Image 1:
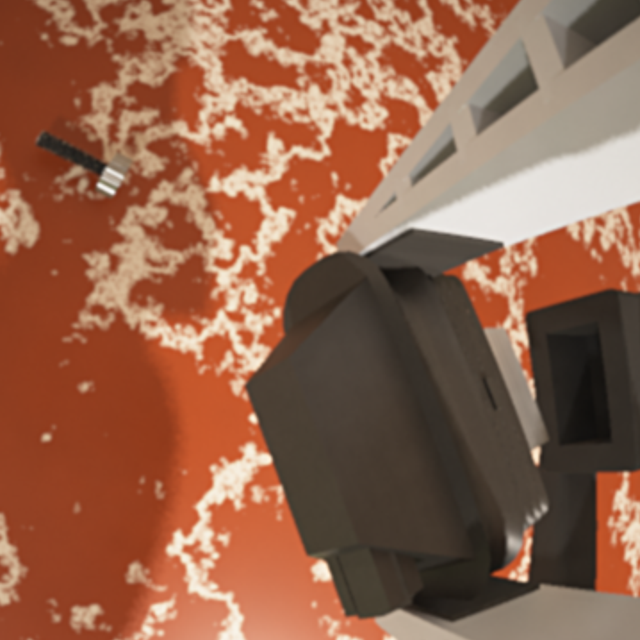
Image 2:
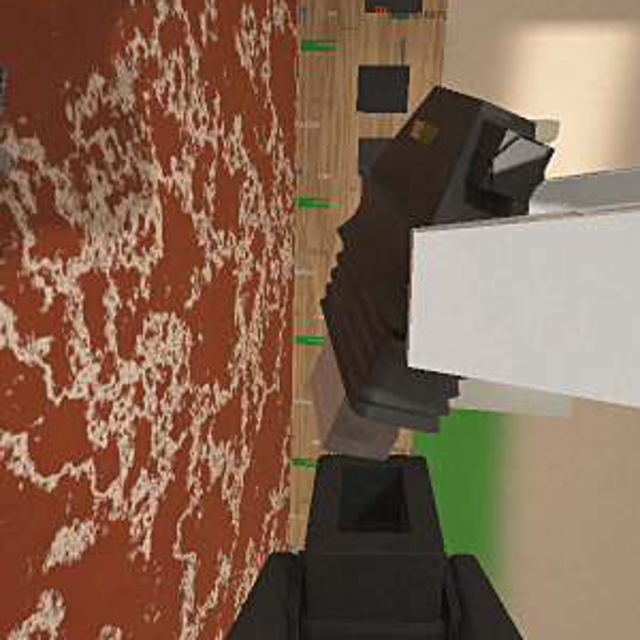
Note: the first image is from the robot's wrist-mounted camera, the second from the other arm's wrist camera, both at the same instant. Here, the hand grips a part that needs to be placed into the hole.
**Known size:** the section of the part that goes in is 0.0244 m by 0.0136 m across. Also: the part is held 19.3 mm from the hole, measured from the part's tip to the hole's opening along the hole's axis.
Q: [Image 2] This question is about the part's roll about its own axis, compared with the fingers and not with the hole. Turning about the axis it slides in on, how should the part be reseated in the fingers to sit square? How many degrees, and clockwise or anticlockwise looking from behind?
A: 13.8 degrees clockwise
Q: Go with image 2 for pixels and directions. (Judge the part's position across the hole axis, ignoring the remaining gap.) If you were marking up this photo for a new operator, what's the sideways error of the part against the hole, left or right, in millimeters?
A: Left, 7 mm
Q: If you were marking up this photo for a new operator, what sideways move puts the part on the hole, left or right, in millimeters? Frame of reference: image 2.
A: Right, 7 mm
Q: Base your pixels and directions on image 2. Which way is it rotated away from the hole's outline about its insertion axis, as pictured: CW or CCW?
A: CCW
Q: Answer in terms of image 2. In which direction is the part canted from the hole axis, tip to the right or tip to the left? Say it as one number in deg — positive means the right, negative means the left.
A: -20.5
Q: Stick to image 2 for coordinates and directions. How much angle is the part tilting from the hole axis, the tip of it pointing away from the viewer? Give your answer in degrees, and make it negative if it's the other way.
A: 7.1
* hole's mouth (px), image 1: (578, 385)
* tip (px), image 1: (502, 394)
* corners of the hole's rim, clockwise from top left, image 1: (545, 333), (597, 321), (612, 443), (558, 445)
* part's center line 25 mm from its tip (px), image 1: (449, 411)
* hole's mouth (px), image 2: (372, 496)
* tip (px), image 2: (343, 420)
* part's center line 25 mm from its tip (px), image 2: (387, 319)
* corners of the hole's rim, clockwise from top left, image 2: (341, 466), (402, 466), (411, 533), (336, 532)
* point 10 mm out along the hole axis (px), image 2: (373, 458)
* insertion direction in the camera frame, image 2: [0.01, 0.92, 0.39]
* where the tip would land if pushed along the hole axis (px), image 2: (344, 496)
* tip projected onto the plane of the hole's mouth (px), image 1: (557, 390)
